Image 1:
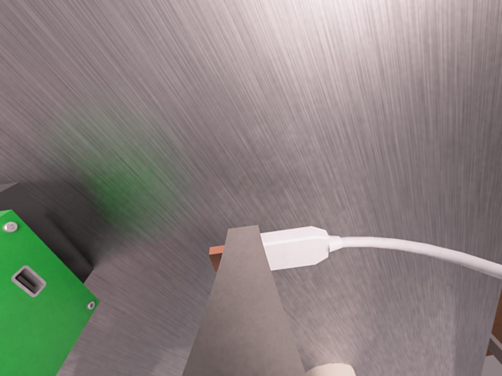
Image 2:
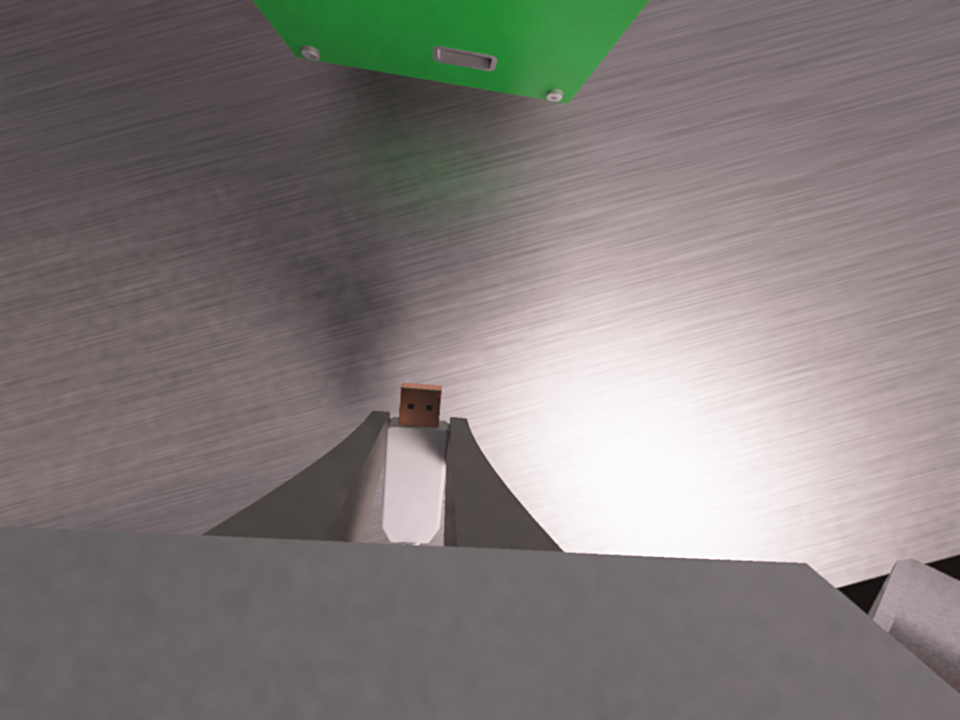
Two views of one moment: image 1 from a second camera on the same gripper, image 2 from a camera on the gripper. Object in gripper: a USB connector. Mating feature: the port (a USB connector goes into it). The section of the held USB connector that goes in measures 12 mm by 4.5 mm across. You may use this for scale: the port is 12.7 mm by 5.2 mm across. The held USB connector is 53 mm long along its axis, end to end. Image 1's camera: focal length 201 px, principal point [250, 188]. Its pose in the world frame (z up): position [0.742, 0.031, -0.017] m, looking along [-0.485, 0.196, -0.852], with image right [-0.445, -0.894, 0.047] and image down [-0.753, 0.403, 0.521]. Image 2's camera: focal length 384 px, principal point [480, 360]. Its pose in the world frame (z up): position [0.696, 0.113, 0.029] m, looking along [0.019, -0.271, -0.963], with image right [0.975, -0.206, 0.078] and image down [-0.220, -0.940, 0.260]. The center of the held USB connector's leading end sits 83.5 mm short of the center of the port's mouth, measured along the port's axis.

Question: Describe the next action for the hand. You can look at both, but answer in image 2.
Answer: Move the USB connector 3.5 mm right and 2.0 mm toward the camera. Then push it straight in.
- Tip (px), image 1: [212, 259]
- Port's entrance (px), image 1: [29, 281]
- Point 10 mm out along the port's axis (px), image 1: [50, 278]
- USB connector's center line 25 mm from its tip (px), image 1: [265, 252]
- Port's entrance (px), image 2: [464, 58]
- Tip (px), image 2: [421, 386]
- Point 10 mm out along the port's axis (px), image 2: [460, 106]
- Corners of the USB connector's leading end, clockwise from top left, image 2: [402, 382], [442, 385], [442, 390], [400, 387]
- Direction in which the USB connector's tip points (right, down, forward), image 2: [0.11, -0.96, -0.26]
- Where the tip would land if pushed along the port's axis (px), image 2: [449, 60]
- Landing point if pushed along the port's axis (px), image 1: [38, 282]

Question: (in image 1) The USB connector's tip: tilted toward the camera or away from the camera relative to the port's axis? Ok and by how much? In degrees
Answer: 0°

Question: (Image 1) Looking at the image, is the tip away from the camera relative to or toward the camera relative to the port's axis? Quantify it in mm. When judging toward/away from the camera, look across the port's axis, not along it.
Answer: 3.9 mm away
